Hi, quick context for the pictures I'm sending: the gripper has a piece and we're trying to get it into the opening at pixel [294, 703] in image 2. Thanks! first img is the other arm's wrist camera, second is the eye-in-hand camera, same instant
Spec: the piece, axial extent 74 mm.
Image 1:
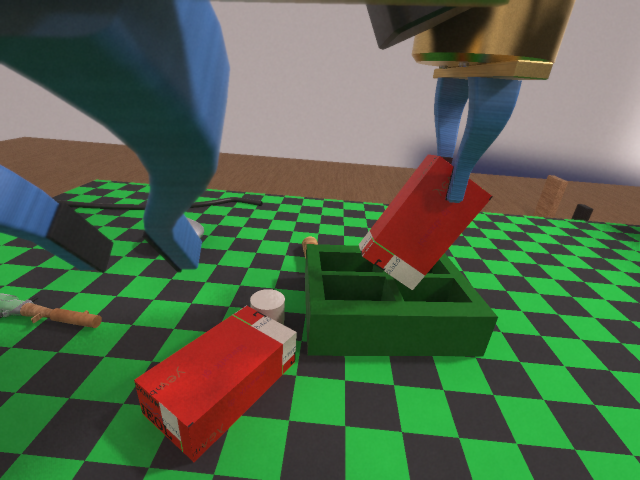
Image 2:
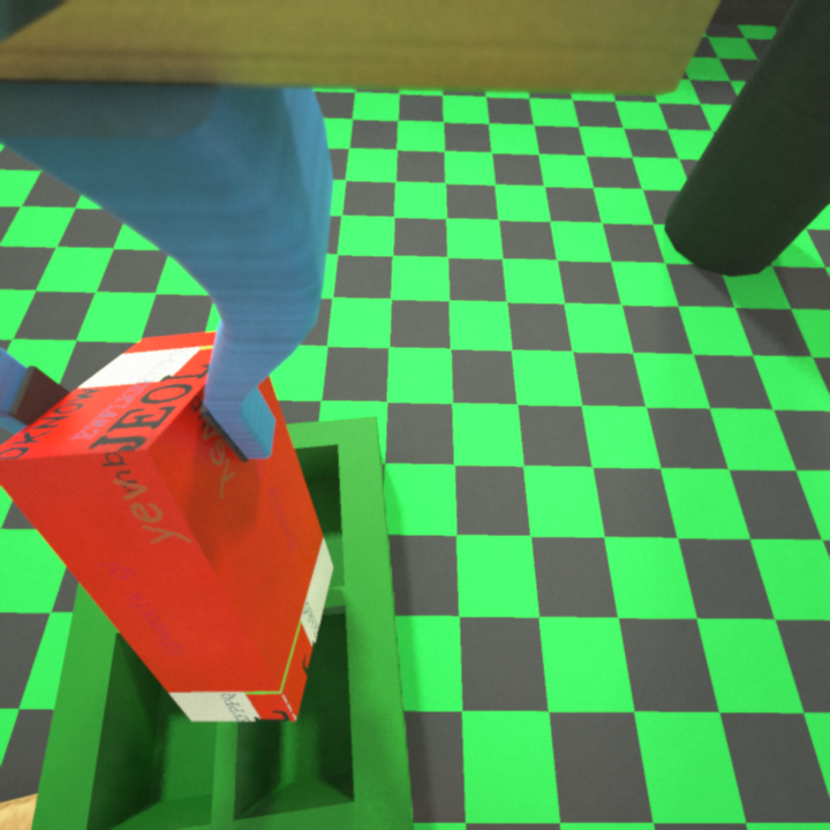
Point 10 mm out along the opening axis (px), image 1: x=359, y=274

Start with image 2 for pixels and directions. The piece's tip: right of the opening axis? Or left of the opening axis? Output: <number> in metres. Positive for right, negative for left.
-0.0045

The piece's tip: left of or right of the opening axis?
Left
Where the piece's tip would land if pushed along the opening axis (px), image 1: x=381, y=285
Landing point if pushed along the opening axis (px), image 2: x=285, y=634

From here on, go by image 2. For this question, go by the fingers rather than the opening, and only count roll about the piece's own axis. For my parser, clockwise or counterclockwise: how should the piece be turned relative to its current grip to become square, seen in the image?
counterclockwise
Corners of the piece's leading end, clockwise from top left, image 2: x=254, y=570, x=333, y=567, x=296, y=720, x=191, y=721

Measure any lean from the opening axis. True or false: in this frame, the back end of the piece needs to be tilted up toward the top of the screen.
False

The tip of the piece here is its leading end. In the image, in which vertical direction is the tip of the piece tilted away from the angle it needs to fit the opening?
Down
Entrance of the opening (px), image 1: x=357, y=287

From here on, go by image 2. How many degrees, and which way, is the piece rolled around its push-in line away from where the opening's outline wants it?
8° clockwise.

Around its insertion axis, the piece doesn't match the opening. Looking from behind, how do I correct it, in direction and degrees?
Counter-clockwise by 8°
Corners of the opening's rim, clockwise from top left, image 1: x=321, y=274, x=385, y=276, x=396, y=301, x=325, y=299
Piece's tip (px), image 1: x=384, y=266
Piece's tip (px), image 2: x=271, y=633
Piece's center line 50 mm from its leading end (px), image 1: x=433, y=206

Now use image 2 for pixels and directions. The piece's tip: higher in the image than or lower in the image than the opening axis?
Higher

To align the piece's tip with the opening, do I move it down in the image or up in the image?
Down
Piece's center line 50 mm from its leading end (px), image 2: x=198, y=487
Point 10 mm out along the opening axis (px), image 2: x=286, y=707

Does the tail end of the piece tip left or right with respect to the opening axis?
Left

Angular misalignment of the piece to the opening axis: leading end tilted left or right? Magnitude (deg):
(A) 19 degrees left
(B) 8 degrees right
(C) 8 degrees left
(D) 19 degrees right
B
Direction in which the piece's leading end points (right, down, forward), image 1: [-0.57, 0.78, 0.25]
